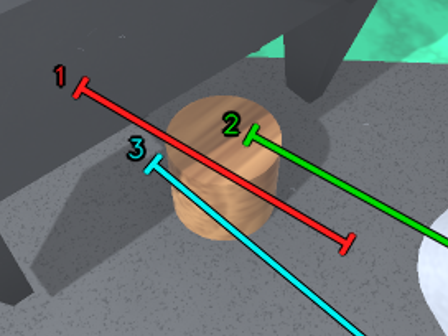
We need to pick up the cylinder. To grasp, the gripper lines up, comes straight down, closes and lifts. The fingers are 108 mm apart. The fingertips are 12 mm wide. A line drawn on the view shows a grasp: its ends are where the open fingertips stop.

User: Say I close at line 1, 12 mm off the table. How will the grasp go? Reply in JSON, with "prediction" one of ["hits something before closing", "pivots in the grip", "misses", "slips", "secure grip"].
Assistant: {"prediction": "secure grip"}
